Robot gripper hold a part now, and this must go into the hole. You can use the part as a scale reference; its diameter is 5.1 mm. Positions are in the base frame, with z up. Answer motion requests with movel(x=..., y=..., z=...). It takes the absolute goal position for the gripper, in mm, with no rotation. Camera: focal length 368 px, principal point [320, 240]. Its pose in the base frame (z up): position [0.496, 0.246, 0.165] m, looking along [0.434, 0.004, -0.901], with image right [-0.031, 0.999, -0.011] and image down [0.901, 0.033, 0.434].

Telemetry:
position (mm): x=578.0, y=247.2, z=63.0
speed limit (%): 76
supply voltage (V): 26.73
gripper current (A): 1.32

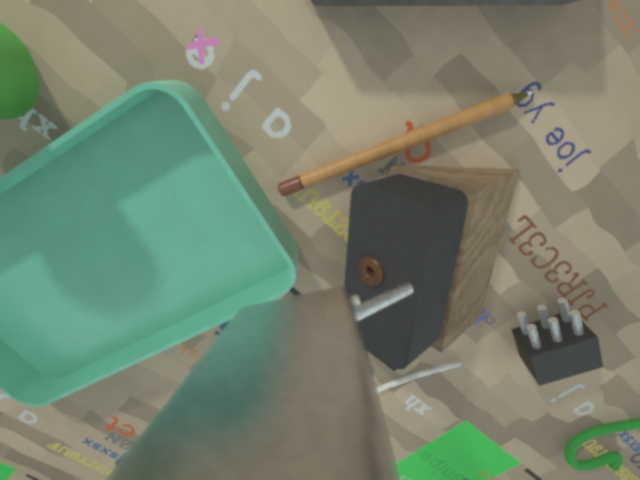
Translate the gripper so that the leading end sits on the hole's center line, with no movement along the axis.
movel(x=587.6, y=227.7, z=42.9)
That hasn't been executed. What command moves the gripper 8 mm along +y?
movel(x=578.0, y=255.2, z=63.0)
